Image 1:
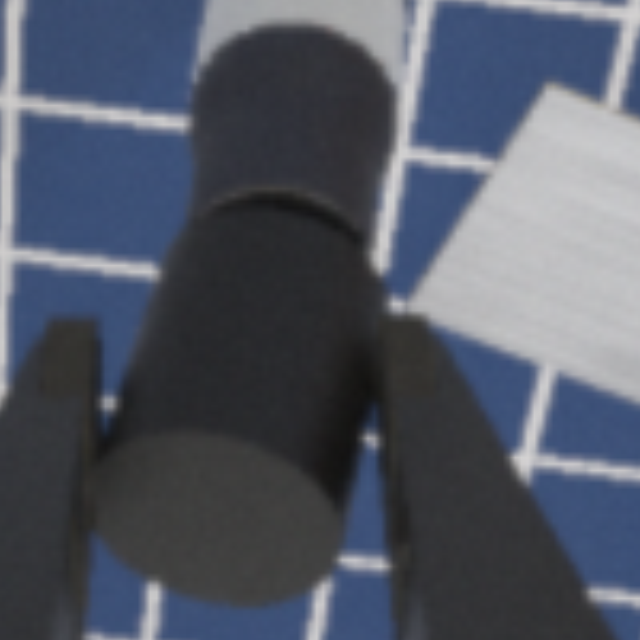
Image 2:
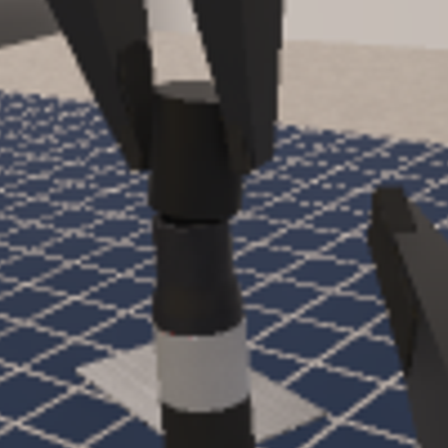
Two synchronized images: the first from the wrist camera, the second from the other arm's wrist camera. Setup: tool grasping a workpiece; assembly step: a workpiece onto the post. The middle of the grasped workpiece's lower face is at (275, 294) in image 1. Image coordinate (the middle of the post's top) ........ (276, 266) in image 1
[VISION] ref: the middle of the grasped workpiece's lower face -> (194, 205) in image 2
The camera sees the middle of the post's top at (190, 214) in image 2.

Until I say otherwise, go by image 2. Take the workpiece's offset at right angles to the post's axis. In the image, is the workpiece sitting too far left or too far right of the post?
Right
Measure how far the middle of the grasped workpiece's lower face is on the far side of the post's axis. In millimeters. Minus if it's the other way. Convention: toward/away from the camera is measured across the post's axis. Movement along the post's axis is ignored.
1.7
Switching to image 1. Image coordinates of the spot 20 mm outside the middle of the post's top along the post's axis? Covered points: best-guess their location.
(259, 409)
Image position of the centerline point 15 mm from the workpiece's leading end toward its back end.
(243, 409)
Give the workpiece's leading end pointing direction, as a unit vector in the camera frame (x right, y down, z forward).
[0.20, -0.62, 0.76]
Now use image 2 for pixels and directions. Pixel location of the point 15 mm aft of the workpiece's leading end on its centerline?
(198, 145)
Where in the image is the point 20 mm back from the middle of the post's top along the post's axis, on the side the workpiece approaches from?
(183, 134)
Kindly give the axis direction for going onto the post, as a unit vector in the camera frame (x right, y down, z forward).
[0.09, 0.98, 0.18]
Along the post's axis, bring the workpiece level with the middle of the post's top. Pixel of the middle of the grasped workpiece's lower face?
(195, 212)
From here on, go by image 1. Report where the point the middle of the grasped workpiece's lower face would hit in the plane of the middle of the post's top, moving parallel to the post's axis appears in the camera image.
(276, 282)
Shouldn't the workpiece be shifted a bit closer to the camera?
Yes
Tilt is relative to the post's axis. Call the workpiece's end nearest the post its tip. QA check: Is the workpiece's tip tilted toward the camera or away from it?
The tip is tilted 5° toward the camera.
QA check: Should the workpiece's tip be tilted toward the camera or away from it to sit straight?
The tip should be tilted 5° away from the camera.
